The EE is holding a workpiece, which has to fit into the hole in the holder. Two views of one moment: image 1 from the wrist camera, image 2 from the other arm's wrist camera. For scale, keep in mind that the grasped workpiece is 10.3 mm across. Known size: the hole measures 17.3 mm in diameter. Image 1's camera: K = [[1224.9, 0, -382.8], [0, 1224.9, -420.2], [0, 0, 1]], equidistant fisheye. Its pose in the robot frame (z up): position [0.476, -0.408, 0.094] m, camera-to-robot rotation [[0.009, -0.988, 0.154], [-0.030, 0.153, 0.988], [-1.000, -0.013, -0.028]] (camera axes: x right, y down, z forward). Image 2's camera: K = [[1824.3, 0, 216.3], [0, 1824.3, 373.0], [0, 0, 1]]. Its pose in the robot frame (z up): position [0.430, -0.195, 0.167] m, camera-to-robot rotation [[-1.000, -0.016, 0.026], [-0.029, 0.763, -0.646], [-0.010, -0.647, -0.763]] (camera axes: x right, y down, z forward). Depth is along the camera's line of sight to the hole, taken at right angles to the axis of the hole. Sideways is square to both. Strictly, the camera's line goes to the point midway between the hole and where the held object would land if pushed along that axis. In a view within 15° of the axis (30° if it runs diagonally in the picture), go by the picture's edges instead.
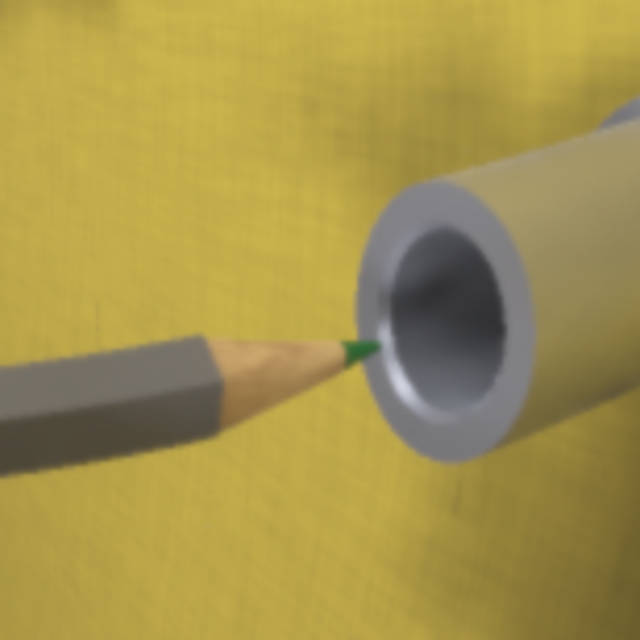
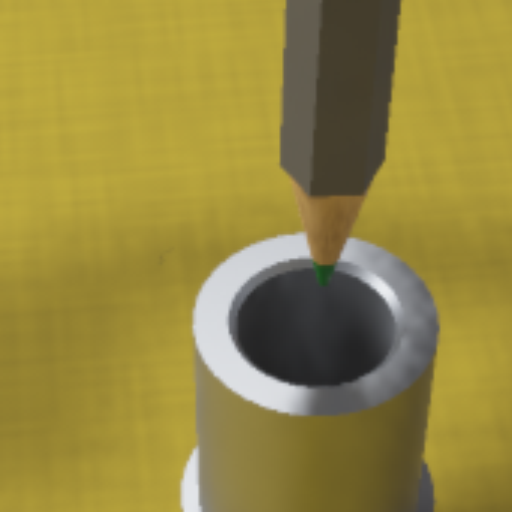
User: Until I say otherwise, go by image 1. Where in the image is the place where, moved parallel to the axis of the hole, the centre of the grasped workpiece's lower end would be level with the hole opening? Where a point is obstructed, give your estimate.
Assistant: (434, 328)

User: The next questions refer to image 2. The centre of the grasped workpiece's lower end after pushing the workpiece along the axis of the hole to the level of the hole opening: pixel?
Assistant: (321, 322)

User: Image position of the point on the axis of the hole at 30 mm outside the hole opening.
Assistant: (326, 110)

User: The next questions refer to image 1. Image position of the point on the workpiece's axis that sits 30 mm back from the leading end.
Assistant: (56, 415)

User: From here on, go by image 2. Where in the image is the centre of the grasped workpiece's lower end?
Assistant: (323, 282)

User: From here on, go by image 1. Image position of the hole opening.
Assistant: (437, 323)

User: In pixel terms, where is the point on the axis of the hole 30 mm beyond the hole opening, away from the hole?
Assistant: (139, 400)

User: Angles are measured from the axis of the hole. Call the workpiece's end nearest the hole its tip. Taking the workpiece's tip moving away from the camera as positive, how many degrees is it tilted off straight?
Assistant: -2°

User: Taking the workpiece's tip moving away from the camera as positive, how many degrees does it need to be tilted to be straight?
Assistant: 2°

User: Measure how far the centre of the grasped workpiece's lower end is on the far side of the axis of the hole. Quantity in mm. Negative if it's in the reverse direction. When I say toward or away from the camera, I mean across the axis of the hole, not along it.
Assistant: 0.6

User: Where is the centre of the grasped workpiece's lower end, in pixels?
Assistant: (378, 345)

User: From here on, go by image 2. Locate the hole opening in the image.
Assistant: (316, 320)

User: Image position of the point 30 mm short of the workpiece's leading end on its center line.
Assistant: (338, 68)

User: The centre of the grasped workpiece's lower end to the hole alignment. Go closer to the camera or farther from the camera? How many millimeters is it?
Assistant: Farther, 0.3 mm
